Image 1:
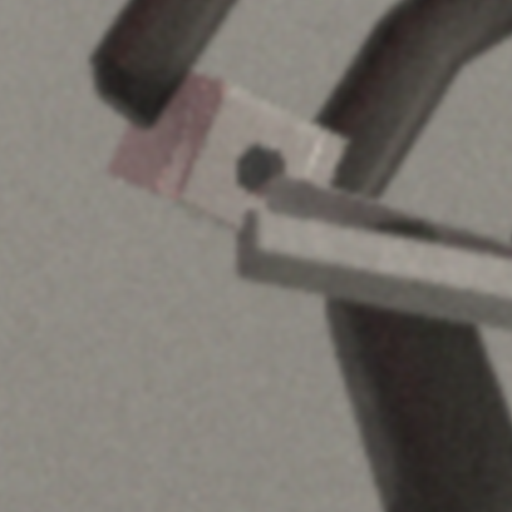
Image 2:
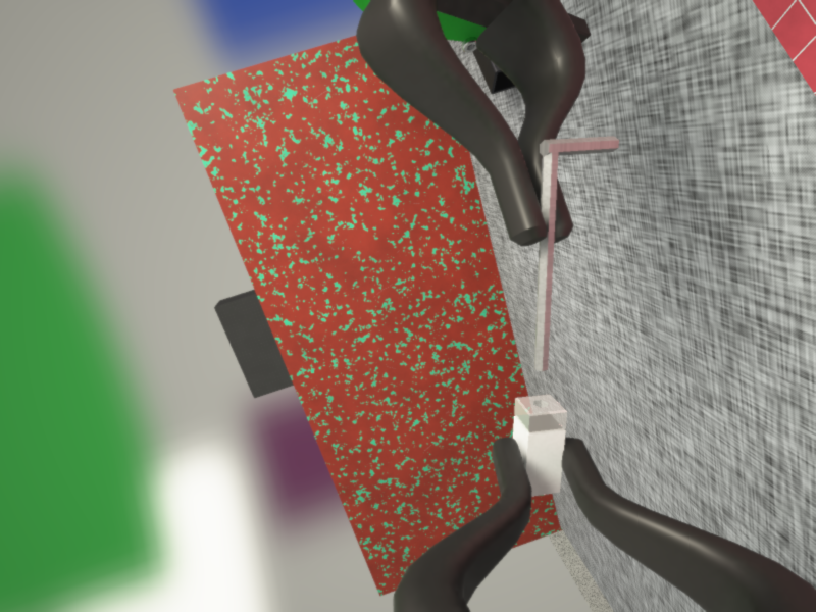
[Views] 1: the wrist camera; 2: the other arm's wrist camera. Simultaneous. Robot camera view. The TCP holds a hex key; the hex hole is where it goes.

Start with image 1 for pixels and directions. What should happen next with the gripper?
Twist the hex key 15 degrees clockwise, as seen from its rear end. Move the hex key 1 mm up in the image. Then slide it straight in.
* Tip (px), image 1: [286, 199]
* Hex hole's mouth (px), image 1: [260, 170]
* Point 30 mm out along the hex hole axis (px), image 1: [395, 213]
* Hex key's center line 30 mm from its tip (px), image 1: [452, 256]
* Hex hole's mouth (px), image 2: [540, 403]
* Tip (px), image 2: [541, 369]
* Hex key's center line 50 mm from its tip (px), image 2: [550, 157]
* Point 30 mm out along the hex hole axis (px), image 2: [549, 287]
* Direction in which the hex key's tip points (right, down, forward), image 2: [0.04, 0.95, 0.31]
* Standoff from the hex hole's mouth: 9 mm
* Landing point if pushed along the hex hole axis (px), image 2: [538, 401]
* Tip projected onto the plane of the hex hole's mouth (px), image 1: [252, 187]
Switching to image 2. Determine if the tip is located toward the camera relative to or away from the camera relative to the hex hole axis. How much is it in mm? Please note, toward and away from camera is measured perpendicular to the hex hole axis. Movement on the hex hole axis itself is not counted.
Away, 1 mm
